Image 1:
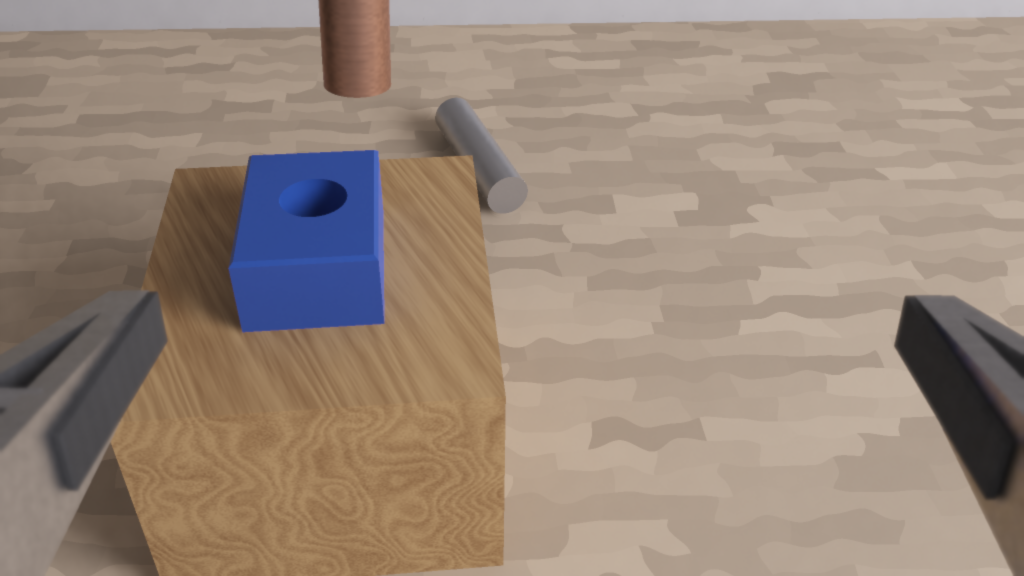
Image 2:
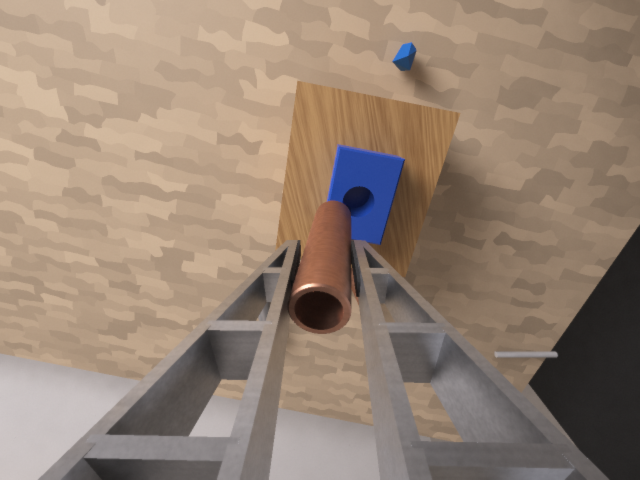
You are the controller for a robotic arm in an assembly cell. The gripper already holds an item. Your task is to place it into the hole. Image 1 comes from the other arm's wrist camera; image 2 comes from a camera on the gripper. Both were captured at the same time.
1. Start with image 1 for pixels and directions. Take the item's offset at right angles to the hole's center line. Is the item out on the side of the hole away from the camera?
Yes

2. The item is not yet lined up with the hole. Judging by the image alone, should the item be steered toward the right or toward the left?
Toward the left

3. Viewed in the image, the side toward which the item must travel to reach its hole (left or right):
Left

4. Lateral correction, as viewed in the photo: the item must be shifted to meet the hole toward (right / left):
Left

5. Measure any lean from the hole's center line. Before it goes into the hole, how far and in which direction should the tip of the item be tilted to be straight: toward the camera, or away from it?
5° away from the camera

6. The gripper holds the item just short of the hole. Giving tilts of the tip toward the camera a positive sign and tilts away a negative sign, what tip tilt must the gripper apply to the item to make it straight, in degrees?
-5°

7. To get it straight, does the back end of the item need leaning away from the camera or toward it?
Toward the camera

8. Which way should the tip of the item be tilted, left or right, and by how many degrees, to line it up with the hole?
Right, 3 degrees

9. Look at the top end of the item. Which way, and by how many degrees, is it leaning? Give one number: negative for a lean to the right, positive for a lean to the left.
-3°
